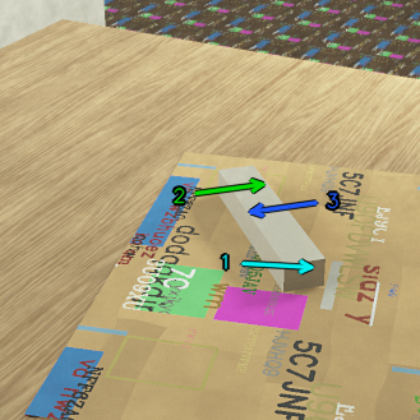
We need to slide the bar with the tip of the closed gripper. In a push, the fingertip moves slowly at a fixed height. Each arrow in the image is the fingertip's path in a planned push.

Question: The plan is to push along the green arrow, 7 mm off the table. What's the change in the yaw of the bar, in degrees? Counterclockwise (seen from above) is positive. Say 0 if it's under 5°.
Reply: -22
